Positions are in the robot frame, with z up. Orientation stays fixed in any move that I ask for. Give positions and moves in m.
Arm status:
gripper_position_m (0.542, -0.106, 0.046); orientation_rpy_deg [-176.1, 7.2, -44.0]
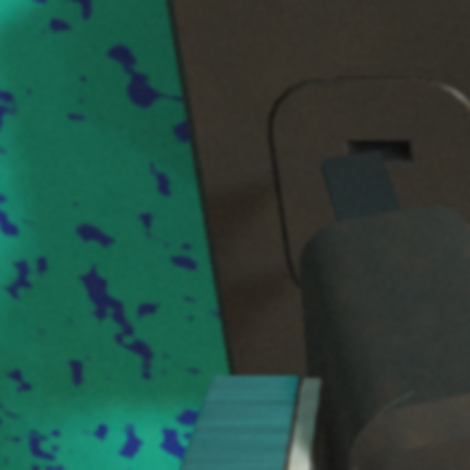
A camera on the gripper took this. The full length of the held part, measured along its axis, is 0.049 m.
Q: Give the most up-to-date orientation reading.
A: [-176.1, 7.2, -44.0]
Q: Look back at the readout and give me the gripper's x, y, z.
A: (0.542, -0.106, 0.046)
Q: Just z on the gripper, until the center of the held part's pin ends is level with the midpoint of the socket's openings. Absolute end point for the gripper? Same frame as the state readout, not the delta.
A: (0.542, -0.106, 0.034)
